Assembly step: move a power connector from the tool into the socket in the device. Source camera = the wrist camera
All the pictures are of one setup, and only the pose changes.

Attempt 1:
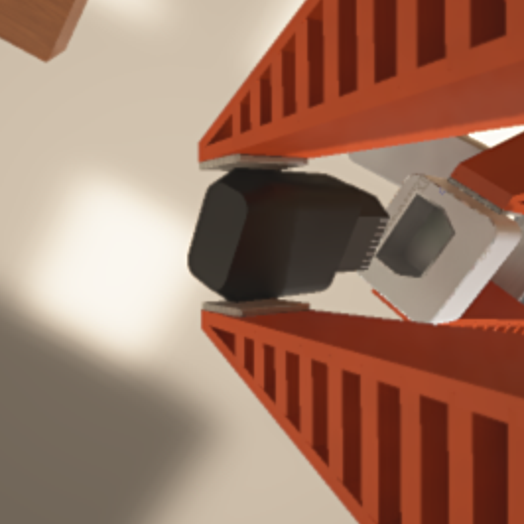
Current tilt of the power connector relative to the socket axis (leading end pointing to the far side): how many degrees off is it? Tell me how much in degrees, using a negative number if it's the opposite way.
-1
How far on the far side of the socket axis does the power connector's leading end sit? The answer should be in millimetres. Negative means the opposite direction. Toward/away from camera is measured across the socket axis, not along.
4.4
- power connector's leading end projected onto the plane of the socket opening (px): (400,233)
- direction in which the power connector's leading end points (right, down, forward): [0.78, -0.04, 0.63]

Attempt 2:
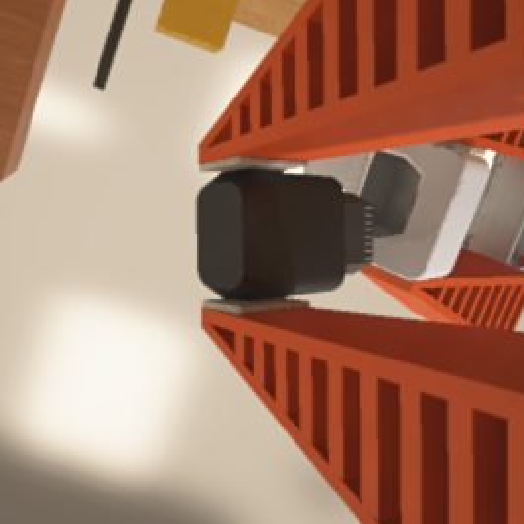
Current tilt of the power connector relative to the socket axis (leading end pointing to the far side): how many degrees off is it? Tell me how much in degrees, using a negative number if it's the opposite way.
0
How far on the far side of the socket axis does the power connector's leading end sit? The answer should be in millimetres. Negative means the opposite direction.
4.9
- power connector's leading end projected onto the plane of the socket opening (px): (367,233)
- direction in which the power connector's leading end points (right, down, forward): [0.73, -0.03, 0.68]

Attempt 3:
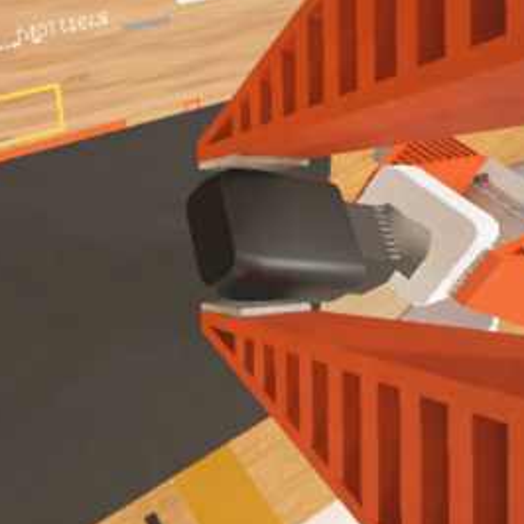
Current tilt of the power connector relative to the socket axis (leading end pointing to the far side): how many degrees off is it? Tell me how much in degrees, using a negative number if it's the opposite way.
-11
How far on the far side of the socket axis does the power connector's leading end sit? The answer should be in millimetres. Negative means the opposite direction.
-6.9
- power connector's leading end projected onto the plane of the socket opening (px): (417,239)
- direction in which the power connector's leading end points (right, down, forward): [0.84, 0.06, 0.54]

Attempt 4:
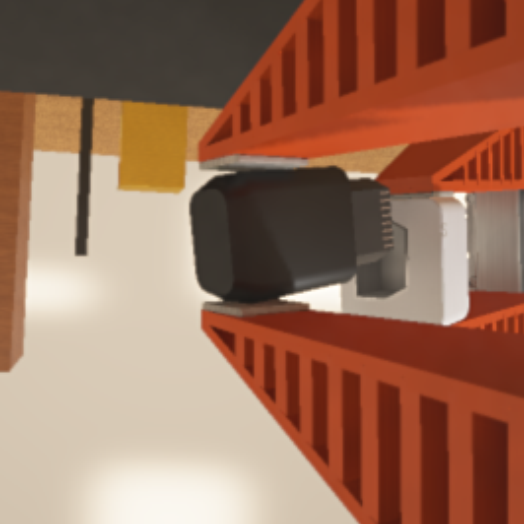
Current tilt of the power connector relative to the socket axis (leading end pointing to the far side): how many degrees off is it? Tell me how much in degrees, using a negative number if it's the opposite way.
-11
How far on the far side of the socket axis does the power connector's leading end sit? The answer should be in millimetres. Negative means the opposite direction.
-5.3
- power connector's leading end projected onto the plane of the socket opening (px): (392,217)
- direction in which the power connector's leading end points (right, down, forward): [0.83, -0.12, 0.55]

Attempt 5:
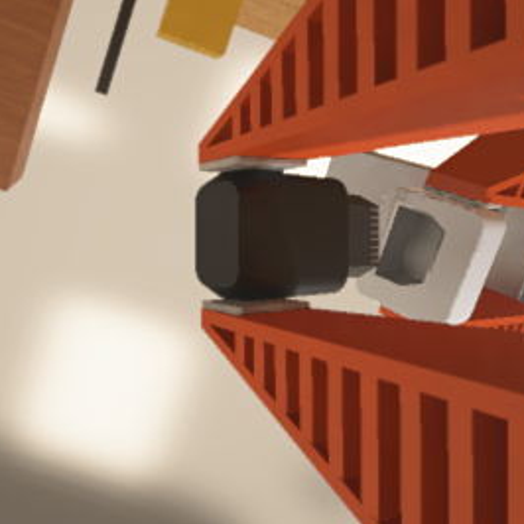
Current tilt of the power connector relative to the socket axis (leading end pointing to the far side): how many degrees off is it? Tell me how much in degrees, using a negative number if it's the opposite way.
-3
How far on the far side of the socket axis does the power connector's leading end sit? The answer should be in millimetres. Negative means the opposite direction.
2.4
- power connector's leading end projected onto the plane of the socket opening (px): (400,235)
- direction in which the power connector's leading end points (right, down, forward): [0.77, -0.01, 0.64]
